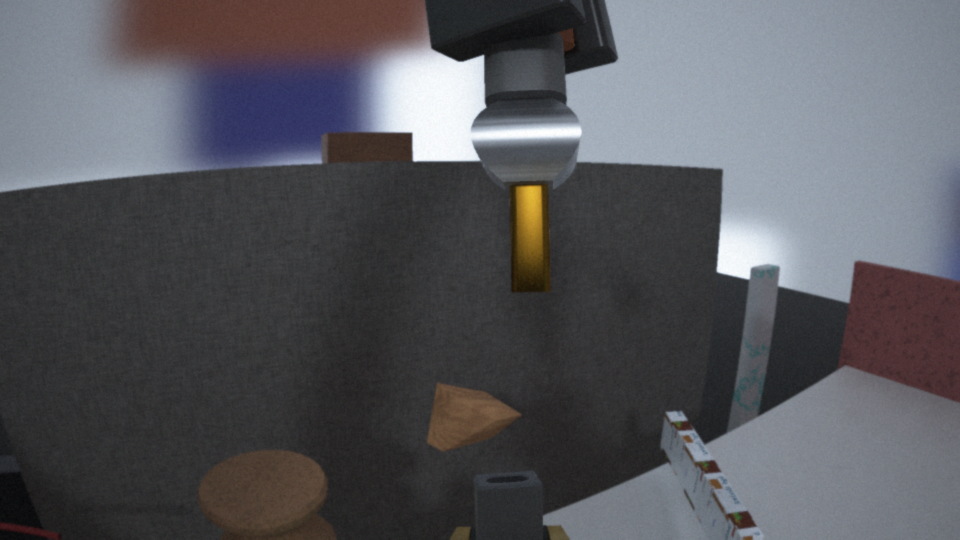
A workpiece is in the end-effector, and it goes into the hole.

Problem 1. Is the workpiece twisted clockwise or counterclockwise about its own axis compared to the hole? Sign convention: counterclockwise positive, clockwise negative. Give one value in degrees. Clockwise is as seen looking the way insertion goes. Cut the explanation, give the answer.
-13
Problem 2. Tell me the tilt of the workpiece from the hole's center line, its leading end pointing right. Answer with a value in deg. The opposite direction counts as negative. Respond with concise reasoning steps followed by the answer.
Leading end at (531, 292)
30 mm back along its center line: (525, 88)
If it were straight, that would be at (521, 88)
The difference has a component of 4.2 px right
At about 6.75 px/mm, that's 4.2 / 6.75 = 0.6 mm
Its tail end leans asin(0.6 / 30) = 1° that way, so its leading end points left
=> -1
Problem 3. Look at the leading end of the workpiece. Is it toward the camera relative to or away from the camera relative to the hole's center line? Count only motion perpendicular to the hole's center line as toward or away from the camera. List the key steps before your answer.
Leading end at (531, 292), hole at (507, 478)
Gap along the axis ≈ 27.9 mm
Pushed straight in, it lands at (535, 485)
Its miss has a component of 7.5 px toward the camera
Scale that way ≈ 2.28 px/mm
Offset = 7.5 / 2.28 = 3.3 mm
=> toward
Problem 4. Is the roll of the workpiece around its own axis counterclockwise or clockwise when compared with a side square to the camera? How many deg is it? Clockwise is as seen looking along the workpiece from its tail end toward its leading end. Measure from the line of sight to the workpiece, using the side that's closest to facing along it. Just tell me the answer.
clockwise, 2°
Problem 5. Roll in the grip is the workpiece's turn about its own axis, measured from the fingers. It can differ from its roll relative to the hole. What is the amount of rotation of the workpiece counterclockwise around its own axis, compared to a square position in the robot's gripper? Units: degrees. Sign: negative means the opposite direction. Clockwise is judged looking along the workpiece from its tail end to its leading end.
21
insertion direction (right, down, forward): [0.03, 1.00, -0.06]
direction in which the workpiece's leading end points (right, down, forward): [0.01, 1.00, -0.07]
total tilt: 1°
